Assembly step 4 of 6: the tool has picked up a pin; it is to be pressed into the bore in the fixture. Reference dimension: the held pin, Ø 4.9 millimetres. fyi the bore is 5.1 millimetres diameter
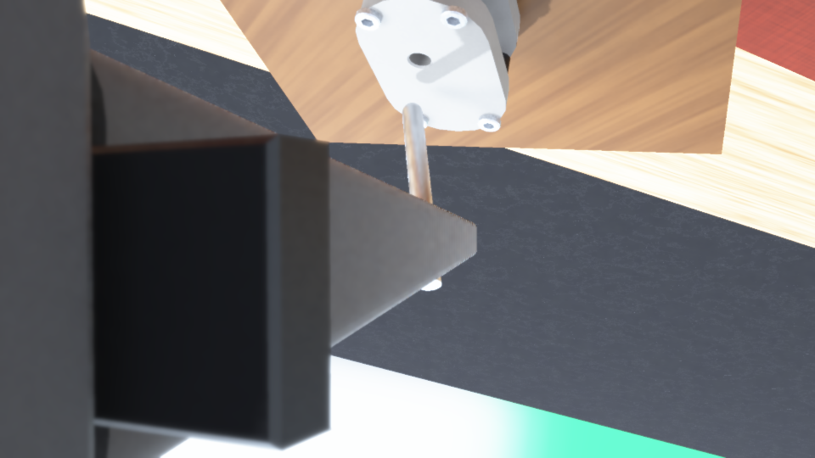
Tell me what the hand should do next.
Swing the pin's back end 14° to the left and 10° further from the camera, pivoting on its tip. Move the pin 10.7 mm nearer to the camera. Then guide it straight in.

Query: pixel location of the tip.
(411,105)

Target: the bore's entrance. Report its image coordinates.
(419,60)

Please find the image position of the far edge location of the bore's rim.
(418,67)

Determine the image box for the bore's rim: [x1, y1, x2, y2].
[409, 54, 430, 67]

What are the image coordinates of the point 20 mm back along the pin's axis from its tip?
(418,173)

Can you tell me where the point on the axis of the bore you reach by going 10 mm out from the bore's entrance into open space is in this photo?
(411,97)

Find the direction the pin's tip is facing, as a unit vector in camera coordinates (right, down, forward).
[-0.08, -0.86, 0.51]

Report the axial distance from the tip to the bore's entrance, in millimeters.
5.4 mm

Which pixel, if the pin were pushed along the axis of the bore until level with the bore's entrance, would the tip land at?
(415,85)
